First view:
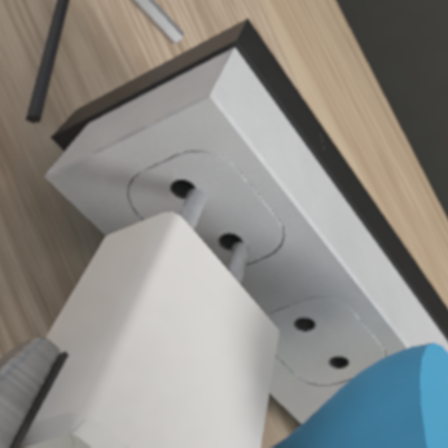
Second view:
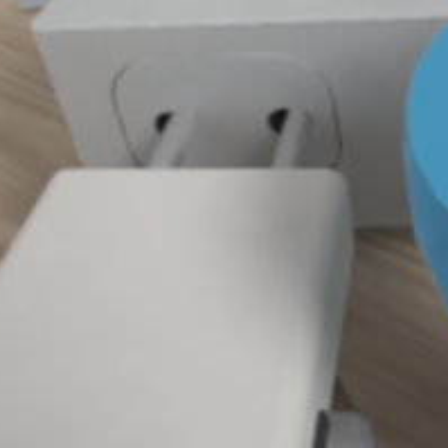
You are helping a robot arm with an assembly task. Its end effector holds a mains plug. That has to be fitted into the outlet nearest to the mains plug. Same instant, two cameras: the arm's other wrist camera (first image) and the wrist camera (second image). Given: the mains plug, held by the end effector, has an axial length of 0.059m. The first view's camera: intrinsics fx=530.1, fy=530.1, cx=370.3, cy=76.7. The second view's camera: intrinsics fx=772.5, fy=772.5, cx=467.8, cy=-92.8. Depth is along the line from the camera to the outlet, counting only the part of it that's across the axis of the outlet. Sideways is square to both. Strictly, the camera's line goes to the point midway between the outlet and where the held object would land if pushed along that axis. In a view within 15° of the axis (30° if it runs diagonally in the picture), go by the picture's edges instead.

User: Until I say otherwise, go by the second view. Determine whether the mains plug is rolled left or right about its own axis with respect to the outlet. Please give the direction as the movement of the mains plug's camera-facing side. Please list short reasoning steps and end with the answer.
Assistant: Across its leading end, its midline runs from [173, 116] to [313, 116]
Matched to the outlet, that would run from [174, 118] to [312, 114]
So it's rolled about 2° right
=> Right
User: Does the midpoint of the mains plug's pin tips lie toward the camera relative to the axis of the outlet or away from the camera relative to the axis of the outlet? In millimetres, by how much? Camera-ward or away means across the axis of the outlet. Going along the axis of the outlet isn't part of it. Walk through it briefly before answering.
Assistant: The second view: leading end at [243, 116], outlet at [228, 124]
The first view: leading end at [220, 222], outlet at [207, 216]
Let g be the gap along the axis, d the offset away from the second view's camera, and s the offset to the right in the second view
s ≈ 1.8 mm
In the second view it looks -1.8 mm out along the axis: 0.72 g + 0.69 d - 0.01 s = -1.8
In the first view it looks 3.3 mm across the axis (right is positive): -0.9 d + 0.44 s = 3.3
Solving: g = 0.2 mm, d = -2.8 mm
=> Toward, 2.8 mm
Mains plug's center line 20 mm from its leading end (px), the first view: [196, 290]
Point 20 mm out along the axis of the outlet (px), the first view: [182, 283]
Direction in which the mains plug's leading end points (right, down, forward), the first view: [0.00, -0.47, 0.88]
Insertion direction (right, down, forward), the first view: [0.00, -0.47, 0.88]
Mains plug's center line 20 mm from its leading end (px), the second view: [207, 214]
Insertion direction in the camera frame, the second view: [0.00, -0.47, 0.88]
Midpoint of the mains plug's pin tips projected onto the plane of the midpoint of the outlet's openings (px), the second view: [243, 115]
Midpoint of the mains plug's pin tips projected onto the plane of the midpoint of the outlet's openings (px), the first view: [220, 221]
